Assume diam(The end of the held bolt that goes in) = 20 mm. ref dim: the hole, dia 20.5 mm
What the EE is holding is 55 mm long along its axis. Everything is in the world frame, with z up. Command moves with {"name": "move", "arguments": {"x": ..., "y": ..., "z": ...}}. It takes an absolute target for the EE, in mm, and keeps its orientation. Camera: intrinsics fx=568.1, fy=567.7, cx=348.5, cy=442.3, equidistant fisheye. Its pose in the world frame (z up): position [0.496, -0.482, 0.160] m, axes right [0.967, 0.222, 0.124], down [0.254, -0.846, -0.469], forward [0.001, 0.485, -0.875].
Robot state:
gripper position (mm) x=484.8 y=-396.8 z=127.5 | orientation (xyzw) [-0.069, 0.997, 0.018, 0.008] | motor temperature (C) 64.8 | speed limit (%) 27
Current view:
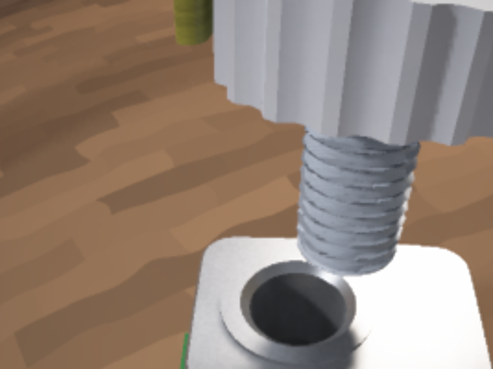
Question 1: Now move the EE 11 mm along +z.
{"name": "move", "arguments": {"x": 484.8, "y": -396.8, "z": 138.5}}
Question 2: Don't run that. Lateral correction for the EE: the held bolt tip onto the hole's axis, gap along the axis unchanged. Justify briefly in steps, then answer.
Now at x=484.8 y=-396.8 z=127.5
Move by x=-7.4 y=-5.3 z=0.0
x: 484.8 - 7.4 = 477.4
y: -396.8 - 5.3 = -402.1
z: 127.5 + 0.0 = 127.5
Answer: {"name": "move", "arguments": {"x": 477.4, "y": -402.1, "z": 127.5}}
